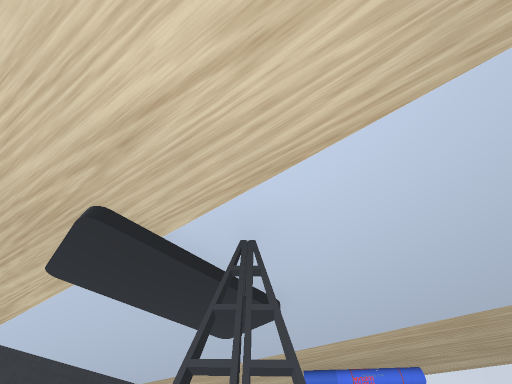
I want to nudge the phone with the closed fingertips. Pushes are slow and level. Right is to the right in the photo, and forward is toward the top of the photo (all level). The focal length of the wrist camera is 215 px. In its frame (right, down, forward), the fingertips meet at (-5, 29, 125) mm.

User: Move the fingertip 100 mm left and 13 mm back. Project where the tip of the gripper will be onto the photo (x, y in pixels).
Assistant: (87, 254)

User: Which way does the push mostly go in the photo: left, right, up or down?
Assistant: left

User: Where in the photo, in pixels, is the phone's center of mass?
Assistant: (178, 289)

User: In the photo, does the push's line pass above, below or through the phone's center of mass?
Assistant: Above it

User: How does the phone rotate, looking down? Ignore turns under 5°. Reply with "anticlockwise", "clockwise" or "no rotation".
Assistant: anticlockwise
